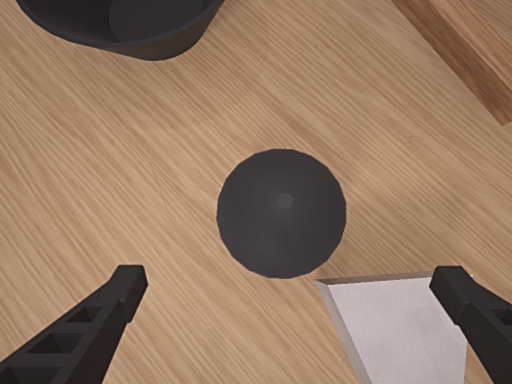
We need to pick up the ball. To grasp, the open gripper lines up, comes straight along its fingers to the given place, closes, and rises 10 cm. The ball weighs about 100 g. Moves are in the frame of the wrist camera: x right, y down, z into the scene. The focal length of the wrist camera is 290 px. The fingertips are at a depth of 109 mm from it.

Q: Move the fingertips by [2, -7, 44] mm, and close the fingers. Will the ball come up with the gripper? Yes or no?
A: Yes

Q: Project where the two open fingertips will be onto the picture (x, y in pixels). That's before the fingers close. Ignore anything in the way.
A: [180, 238] and [383, 238]
